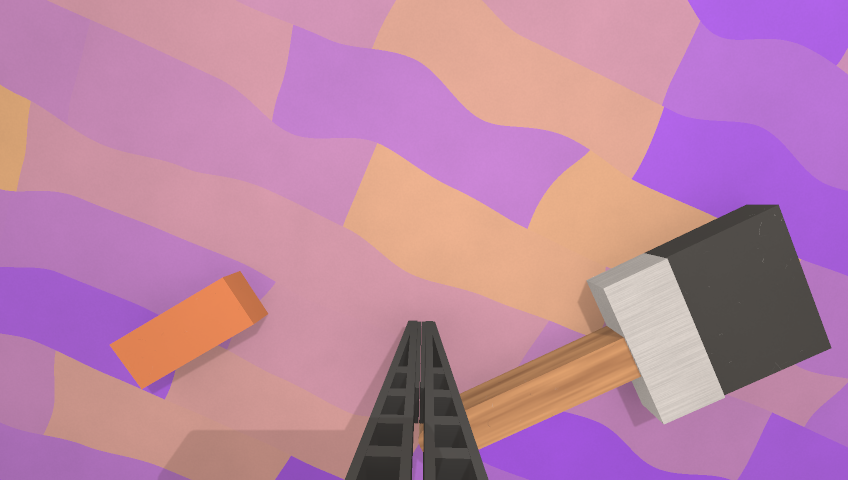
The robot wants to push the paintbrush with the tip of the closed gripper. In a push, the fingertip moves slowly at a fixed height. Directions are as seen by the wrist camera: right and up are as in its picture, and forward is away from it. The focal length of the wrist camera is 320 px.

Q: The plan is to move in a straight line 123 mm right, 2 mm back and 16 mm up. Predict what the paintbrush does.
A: It slides, and turns clockwise by about 25° (seen from above).
